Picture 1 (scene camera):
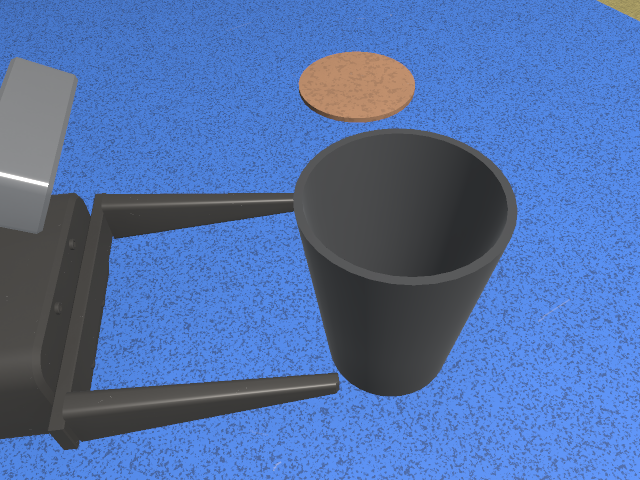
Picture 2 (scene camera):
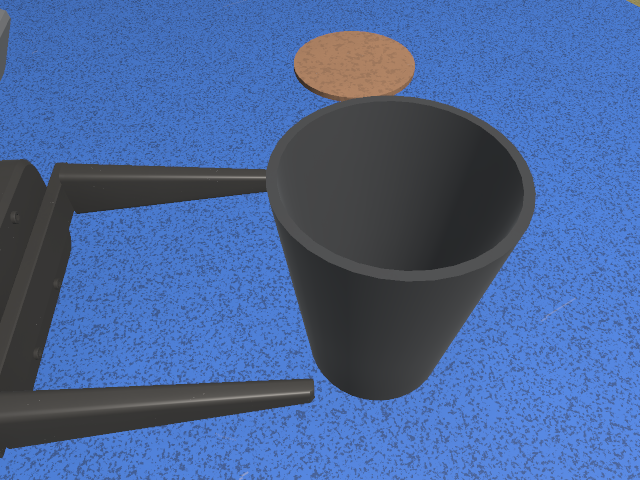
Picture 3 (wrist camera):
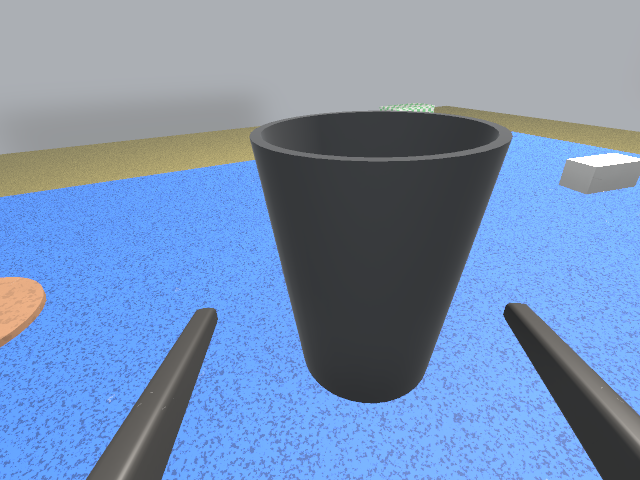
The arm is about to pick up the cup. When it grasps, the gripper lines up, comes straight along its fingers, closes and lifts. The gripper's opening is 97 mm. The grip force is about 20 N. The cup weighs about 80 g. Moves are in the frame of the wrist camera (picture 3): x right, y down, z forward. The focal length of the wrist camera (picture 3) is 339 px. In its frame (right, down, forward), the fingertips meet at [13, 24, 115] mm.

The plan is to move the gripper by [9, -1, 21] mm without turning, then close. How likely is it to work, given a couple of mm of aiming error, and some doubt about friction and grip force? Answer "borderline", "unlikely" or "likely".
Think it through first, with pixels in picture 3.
Open fingertips: [254, 300] and [498, 296]
Their height above the table: 40 mm
Way in: clear.
The fingers overlap it by 23 mm from their tips.
Width at the pads: 63 mm
Once gripped, the pads press on it about 20° from head-on.
Weight: about 80 g
Center of mass: [368, 263]
The pads can hold that.
Answer: likely

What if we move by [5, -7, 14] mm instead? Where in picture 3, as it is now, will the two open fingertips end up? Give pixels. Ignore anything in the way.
[241, 288] and [497, 284]
